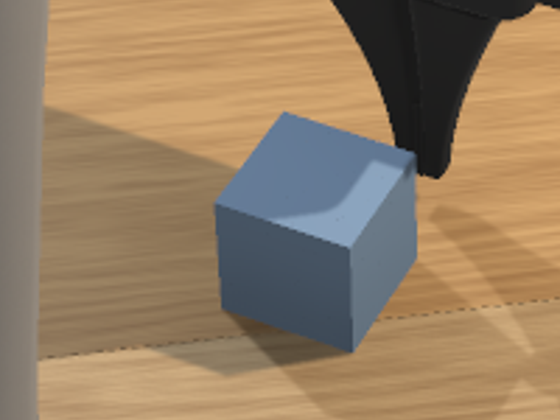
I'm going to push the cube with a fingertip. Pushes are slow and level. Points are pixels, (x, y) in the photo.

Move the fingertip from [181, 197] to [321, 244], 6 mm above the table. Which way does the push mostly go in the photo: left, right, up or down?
right

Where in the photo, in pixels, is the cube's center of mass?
[318, 231]

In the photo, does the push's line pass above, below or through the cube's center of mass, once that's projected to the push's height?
Above it

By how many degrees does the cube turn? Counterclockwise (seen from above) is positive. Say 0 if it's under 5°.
-18
